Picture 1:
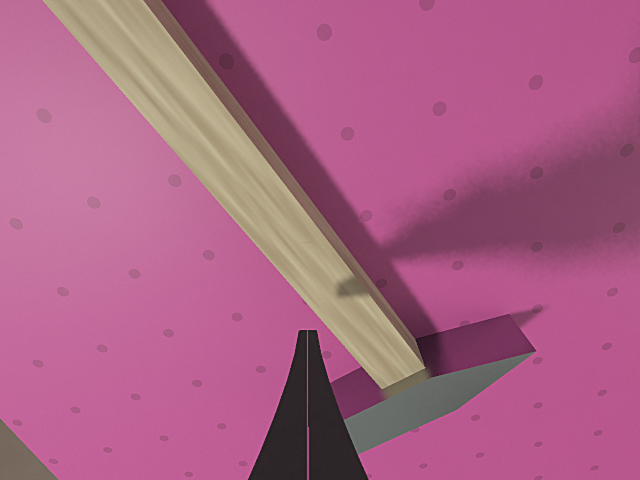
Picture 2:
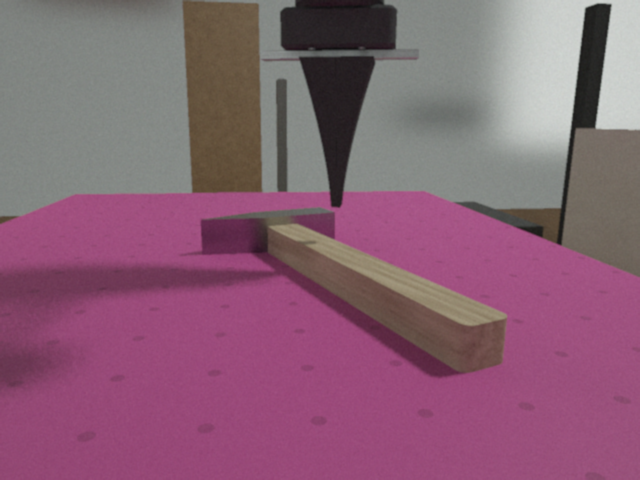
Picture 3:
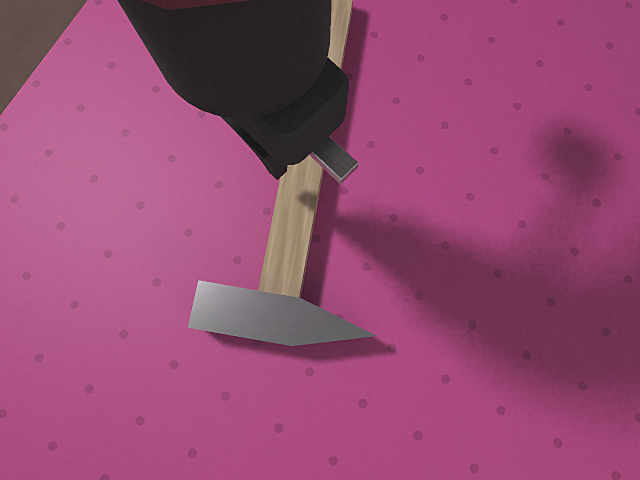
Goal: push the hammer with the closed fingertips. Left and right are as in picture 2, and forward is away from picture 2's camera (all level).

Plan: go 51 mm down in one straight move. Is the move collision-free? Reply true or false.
false
